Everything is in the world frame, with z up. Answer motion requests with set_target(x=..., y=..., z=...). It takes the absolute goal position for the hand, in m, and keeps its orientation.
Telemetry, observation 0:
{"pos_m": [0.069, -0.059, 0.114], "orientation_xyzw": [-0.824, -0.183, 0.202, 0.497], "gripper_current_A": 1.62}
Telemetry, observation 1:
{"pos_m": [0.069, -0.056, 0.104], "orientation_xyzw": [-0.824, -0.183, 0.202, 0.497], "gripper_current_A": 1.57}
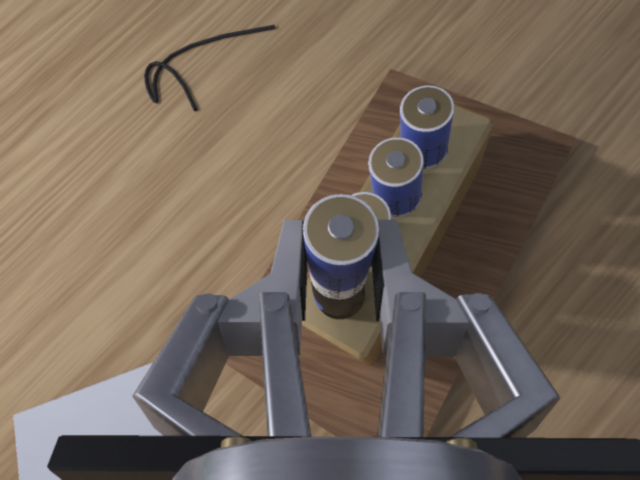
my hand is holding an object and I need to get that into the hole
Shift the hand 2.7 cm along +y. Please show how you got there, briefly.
Now at [0.069, -0.056, 0.104]
Move by [0.000, 0.027, 0.000]
x: 0.069 + 0.000 = 0.069
y: -0.056 + 0.027 = -0.029
z: 0.104 + 0.000 = 0.104
Answer: set_target(x=0.069, y=-0.029, z=0.104)

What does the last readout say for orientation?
[-0.824, -0.183, 0.202, 0.497]

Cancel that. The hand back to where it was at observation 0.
set_target(x=0.069, y=-0.059, z=0.114)
